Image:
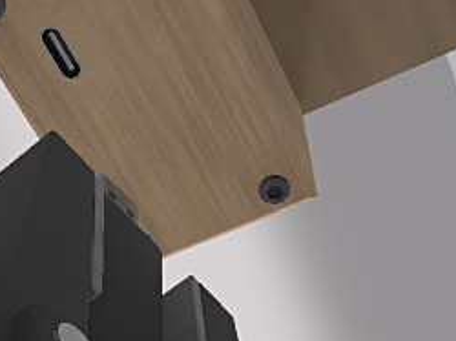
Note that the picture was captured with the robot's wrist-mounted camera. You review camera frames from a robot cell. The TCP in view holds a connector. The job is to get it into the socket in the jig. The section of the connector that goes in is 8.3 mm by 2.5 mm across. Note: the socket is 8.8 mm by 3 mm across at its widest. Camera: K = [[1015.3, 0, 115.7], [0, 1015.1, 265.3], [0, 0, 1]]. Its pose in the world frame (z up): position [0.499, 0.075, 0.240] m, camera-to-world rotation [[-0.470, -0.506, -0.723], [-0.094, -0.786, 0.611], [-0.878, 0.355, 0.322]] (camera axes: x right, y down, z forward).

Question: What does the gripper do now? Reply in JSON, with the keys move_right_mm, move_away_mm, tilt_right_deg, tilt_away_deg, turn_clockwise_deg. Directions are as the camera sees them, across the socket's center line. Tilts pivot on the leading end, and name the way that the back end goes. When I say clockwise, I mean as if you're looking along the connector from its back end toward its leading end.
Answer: {"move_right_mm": -11.2, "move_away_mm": -2.5, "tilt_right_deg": -2, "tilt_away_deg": -2, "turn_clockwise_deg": 12}
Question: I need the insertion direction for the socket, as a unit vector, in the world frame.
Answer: [-0.33, 0.94, 0.00]
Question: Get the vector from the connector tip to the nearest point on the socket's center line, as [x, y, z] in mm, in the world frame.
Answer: [8.5, 3.0, 7.0]
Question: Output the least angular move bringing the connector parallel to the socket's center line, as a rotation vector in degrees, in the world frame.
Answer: [0, 0, 3]
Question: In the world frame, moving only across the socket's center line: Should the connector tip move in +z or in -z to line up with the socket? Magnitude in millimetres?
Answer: +z, 7 mm
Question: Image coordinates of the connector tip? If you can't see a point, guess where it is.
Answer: [114, 195]
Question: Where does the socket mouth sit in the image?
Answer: [61, 53]
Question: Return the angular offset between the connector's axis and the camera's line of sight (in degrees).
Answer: 34°
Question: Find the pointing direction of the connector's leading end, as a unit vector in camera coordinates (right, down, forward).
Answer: [0.04, -0.61, 0.79]
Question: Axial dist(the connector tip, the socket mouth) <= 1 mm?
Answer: No
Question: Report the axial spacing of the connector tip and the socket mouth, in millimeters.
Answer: 34 mm
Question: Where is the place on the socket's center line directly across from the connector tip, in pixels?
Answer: [31, 161]
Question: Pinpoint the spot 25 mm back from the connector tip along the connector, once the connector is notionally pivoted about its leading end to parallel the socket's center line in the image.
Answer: [99, 315]
